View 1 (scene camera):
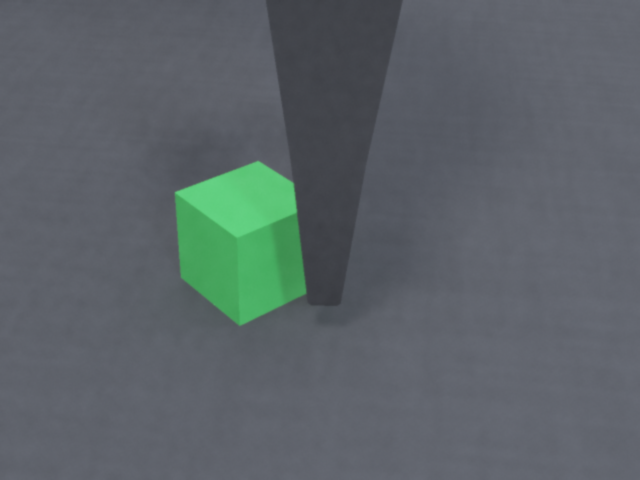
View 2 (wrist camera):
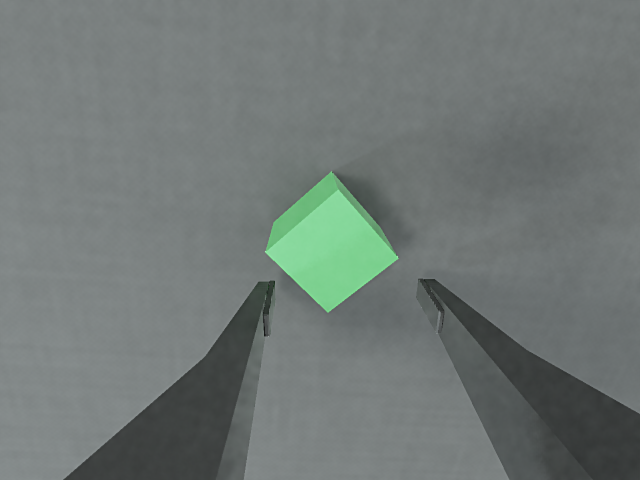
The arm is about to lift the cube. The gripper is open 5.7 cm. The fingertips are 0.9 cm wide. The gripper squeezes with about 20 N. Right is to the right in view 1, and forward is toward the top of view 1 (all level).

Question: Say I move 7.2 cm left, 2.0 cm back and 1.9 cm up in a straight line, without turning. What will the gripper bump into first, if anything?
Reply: Nothing
